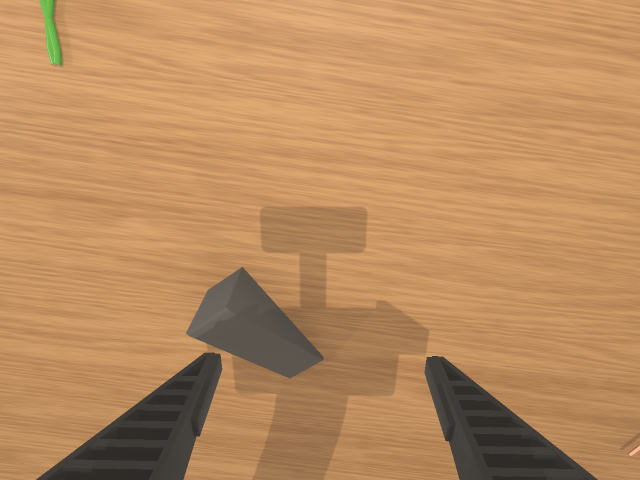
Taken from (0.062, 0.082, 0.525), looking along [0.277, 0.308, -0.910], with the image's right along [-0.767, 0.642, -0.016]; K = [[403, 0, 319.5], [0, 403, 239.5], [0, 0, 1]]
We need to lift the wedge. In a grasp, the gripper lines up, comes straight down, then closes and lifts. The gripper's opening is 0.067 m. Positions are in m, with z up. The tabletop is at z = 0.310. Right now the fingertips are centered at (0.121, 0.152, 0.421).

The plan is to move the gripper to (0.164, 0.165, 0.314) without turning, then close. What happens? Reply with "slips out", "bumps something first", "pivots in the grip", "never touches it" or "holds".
bumps something first
